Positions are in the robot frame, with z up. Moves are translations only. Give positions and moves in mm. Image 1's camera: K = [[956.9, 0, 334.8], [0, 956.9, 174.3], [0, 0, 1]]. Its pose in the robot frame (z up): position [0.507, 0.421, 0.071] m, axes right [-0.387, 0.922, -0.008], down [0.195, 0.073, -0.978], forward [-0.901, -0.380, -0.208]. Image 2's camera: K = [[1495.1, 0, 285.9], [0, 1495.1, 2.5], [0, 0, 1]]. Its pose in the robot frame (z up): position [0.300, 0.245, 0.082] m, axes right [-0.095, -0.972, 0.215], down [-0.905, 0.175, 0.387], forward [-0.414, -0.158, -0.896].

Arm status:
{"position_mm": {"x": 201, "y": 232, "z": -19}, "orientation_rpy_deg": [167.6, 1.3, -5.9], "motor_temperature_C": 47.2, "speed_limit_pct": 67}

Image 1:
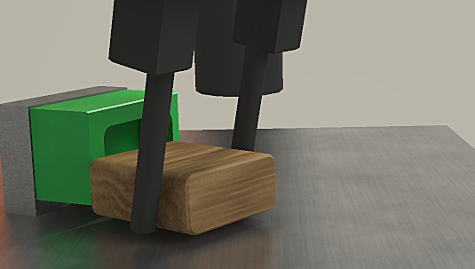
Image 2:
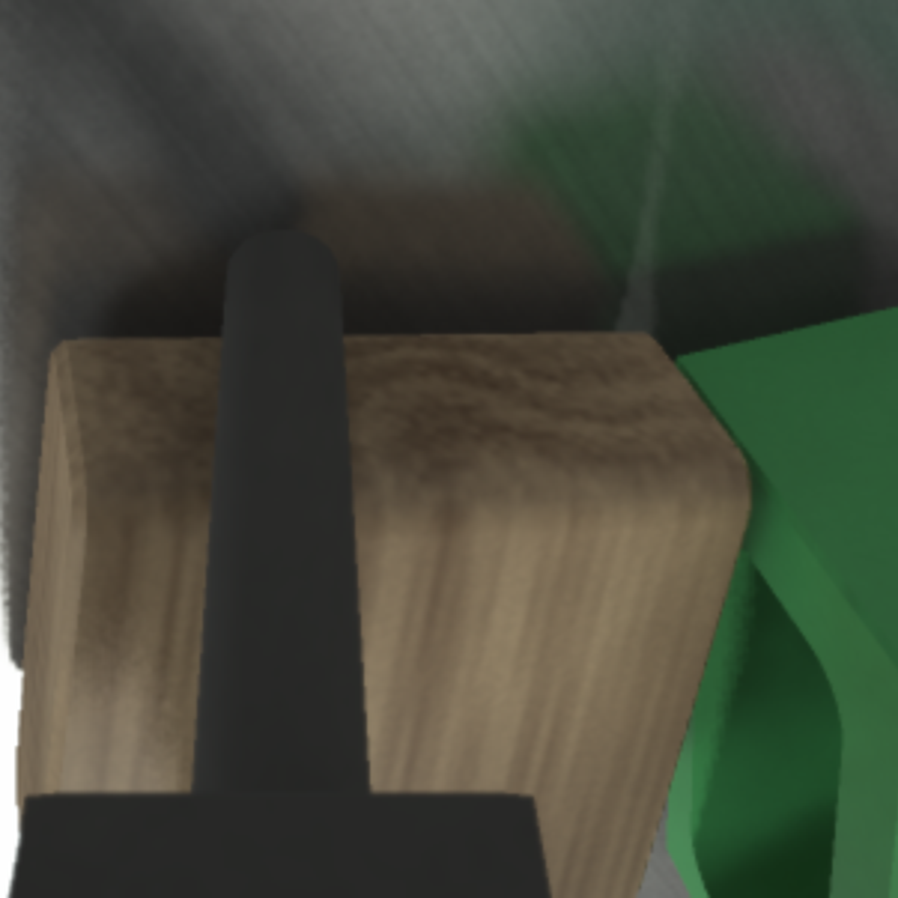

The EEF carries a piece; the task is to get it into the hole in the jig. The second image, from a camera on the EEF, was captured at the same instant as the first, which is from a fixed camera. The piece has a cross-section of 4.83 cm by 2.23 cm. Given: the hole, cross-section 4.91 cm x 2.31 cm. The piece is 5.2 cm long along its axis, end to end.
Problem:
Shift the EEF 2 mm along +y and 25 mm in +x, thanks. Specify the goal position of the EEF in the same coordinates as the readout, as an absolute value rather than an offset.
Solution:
{"x": 226, "y": 234, "z": -19}
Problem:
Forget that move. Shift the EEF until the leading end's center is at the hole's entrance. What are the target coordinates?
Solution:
{"x": 188, "y": 225, "z": -10}
